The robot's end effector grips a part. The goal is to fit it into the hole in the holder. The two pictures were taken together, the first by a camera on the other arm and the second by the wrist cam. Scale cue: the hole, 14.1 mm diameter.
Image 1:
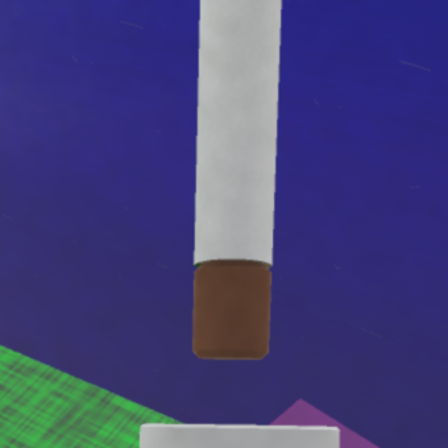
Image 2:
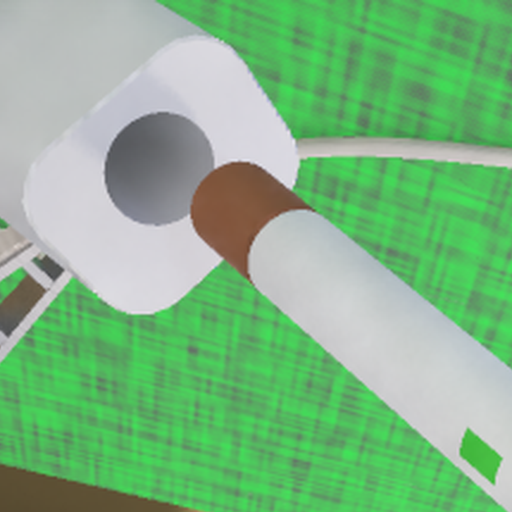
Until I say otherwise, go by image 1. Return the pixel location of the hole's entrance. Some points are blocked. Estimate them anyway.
[217, 425]
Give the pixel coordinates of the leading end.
[230, 358]
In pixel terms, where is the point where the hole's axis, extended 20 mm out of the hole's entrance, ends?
[219, 288]
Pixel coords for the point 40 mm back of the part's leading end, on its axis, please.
[238, 74]
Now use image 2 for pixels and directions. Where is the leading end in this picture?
[231, 202]
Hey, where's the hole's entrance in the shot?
[161, 170]
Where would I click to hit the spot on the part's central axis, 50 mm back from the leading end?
[490, 422]
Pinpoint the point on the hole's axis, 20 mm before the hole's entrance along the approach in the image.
[259, 238]
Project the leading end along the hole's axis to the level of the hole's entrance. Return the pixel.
[183, 169]
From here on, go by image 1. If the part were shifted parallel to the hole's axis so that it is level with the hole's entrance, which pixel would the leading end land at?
[228, 426]
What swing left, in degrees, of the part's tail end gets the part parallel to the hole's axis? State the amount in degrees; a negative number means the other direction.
1
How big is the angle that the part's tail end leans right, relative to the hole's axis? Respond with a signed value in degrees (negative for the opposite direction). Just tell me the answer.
1
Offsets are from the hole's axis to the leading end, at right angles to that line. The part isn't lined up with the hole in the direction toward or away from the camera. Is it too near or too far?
Too far
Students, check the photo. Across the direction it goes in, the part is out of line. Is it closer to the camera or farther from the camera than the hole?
Farther
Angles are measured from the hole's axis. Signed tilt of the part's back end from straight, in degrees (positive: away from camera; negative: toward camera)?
-4°
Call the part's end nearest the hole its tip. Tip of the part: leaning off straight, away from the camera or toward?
Away
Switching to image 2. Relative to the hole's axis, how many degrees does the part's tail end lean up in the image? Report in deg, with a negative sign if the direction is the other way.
-4
